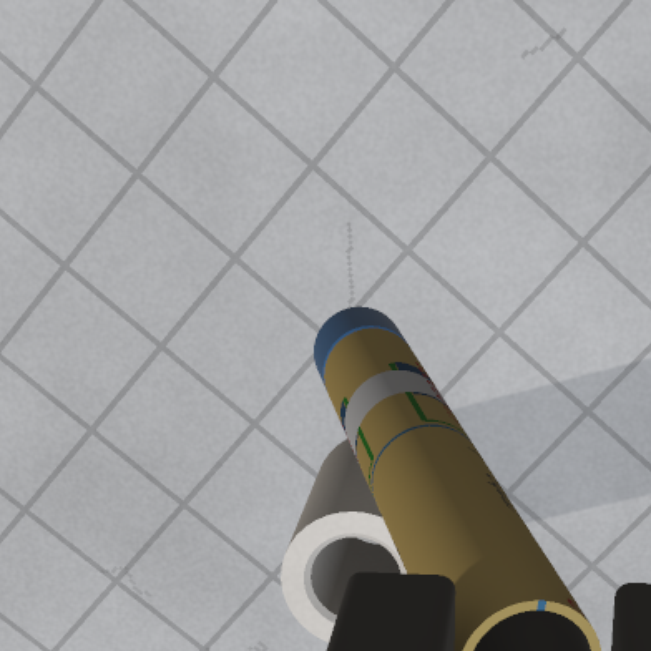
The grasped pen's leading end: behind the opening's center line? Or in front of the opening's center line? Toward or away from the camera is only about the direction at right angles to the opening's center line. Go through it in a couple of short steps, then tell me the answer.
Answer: Leading end at (357, 348), opening at (355, 581)
Gap along the axis ≈ 3.0 mm
Pushed straight in, it lands at (360, 341)
Its miss has a component of 227.4 px toward the viewer
Scale that way ≈ 7.61 px/mm
Offset = 227.4 / 7.61 = 29.9 mm
Final answer: In front

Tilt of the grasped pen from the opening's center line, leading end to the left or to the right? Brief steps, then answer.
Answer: Leading end at (357, 348)
50 mm back along its center line: (439, 500)
If it were straight, that would be at (291, 501)
The difference has a component of 140.0 px to the right
At about 11.27 px/mm, that's 140.0 / 11.27 = 12.4 mm
Its tail end leans asin(12.4 / 50) = 14° that way, so its leading end points to the left
Final answer: Left
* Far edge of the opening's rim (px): (341, 620)
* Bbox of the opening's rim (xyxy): [310, 539, 401, 622]
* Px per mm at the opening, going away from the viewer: 7.1
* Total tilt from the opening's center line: 15°
